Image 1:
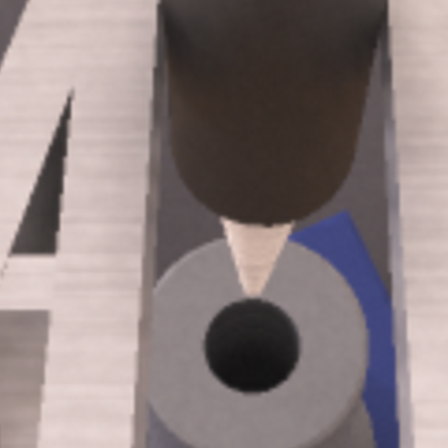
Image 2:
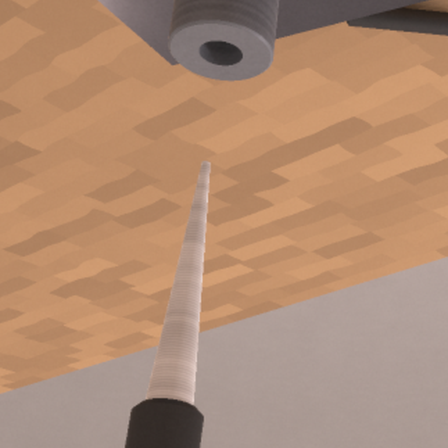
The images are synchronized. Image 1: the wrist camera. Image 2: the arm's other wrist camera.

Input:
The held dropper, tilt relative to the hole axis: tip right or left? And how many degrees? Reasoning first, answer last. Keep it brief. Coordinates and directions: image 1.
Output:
Tip at (253, 286)
50 mm back along its center line: (267, 75)
If it were straight, that would be at (255, 25)
The difference has a component of 13.0 px right
At about 21.49 px/mm, that's 13.0 / 21.49 = 0.6 mm
Its tail end leans asin(0.6 / 50) = 1° that way, so its tip points left
So: 1° left

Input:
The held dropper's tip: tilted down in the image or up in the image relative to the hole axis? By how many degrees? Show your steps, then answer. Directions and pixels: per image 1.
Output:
Tip at (253, 286)
50 mm back along its center line: (267, 75)
If it were straight, that would be at (255, 25)
The difference has a component of 49.3 px down in the image
At about 20.37 px/mm, that's 49.3 / 20.37 = 2.4 mm
Its tail end leans asin(2.4 / 50) = 3° that way, so its tip points up in the image
So: 3° up

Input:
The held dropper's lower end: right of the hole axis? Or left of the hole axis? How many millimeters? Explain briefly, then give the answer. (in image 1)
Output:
Tip at (253, 286), hole at (252, 346)
Gap along the axis ≈ 19.8 mm
Pushed straight in, it lands at (252, 355)
Its miss has a component of 0.2 px right
Scale that way ≈ 14.44 px/mm
Offset = 0.2 / 14.44 = 0.0 mm
So: 0.0 mm
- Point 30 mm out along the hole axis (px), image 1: (253, 233)
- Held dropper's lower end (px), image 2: (206, 163)
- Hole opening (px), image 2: (220, 53)
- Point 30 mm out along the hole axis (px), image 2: (199, 227)
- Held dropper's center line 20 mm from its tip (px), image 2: (187, 286)
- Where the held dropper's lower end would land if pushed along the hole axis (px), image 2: (220, 50)
